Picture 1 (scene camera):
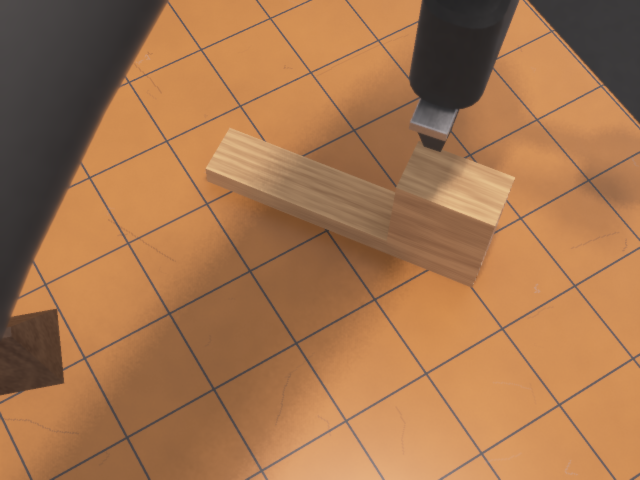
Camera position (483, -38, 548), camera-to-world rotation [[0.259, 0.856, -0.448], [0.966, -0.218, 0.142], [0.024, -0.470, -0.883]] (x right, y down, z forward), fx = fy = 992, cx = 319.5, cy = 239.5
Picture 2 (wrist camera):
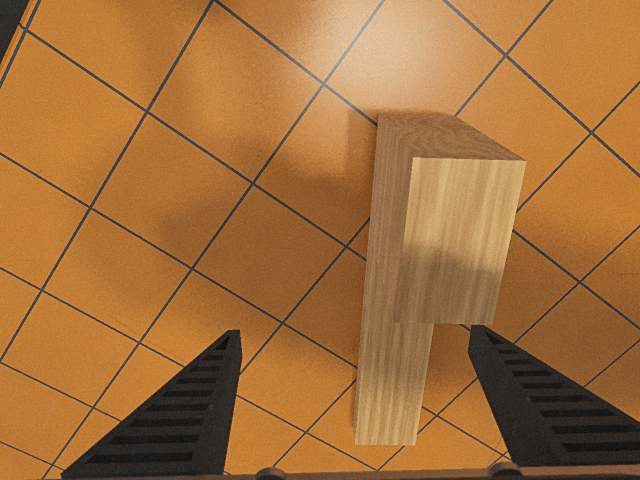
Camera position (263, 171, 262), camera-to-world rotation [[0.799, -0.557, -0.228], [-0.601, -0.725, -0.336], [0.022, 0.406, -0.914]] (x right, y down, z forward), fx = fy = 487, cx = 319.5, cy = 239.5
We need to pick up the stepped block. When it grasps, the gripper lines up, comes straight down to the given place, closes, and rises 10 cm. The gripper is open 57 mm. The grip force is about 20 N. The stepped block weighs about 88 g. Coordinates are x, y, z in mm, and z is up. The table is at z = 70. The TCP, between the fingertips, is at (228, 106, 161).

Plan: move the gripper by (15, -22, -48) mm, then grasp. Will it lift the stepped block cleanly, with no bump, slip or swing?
Yes

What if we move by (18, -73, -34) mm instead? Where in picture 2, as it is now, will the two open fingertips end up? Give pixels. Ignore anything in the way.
(427, 394) and (586, 391)

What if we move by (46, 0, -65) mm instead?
(366, 164) and (529, 162)
